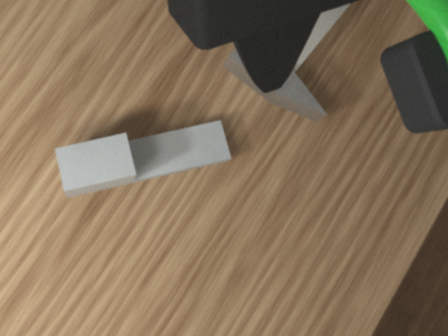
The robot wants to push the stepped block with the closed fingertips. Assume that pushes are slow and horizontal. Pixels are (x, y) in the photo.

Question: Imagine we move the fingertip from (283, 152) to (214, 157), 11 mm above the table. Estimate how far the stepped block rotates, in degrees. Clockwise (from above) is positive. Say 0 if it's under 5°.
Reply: 0
